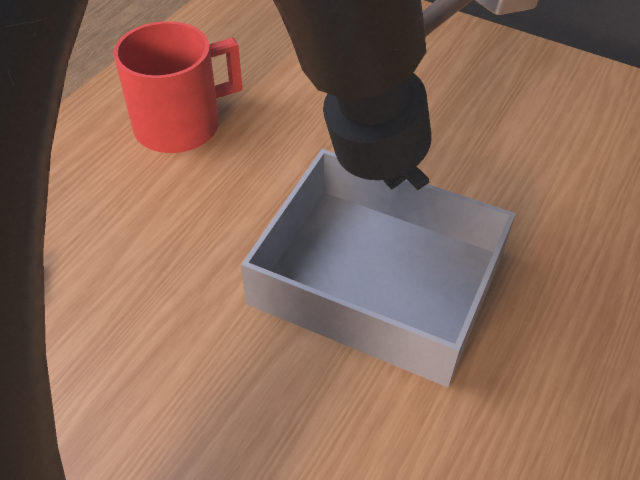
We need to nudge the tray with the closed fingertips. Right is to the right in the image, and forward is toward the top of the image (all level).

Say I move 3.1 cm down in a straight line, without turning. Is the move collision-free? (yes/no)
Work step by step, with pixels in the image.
Path of the gripper's tip: (391, 183) to (388, 211)
Height above the table: 6.3 cm to 3.2 cm
Nothing is in the way.
Answer: yes
